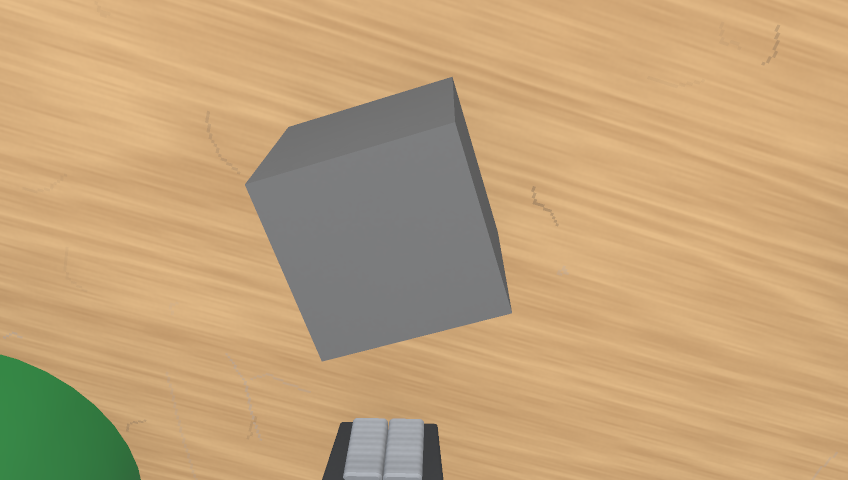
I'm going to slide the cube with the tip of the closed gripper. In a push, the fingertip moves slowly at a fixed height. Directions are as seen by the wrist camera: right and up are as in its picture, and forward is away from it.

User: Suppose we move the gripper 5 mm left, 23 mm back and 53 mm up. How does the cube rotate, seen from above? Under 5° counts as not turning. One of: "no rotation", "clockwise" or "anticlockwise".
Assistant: clockwise

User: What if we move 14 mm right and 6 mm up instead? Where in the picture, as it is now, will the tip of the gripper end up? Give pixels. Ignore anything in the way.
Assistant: (453, 424)

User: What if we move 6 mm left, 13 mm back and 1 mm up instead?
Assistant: (355, 465)
